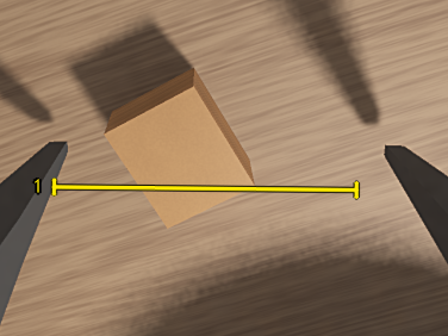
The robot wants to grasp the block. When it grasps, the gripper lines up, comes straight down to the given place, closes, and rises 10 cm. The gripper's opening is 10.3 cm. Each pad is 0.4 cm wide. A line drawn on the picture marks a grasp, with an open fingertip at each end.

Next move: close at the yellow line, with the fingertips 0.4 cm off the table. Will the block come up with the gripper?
No.
